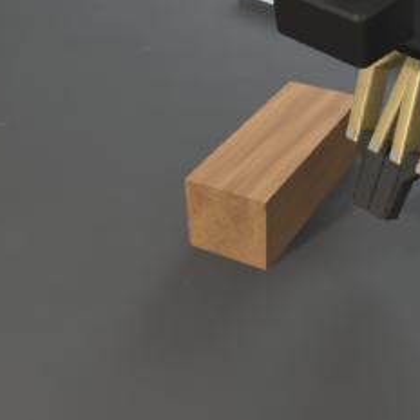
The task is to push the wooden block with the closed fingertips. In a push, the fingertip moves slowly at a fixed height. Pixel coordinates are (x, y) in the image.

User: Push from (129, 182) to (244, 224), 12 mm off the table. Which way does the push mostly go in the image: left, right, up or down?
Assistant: right

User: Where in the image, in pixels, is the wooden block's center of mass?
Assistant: (279, 167)

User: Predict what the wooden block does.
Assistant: It slides, and turns counterclockwise by about 40° (seen from above).
